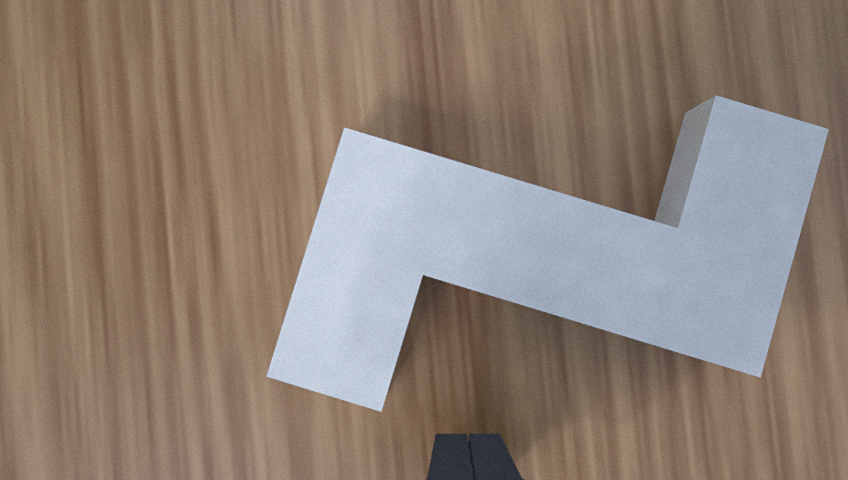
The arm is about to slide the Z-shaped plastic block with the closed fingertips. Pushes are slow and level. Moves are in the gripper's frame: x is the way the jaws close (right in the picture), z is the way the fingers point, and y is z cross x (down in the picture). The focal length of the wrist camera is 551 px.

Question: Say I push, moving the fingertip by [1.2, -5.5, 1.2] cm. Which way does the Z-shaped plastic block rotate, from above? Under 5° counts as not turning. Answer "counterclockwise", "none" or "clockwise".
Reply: clockwise

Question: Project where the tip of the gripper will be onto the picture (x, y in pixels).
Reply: [521, 217]

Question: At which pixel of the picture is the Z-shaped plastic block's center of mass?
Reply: [543, 252]
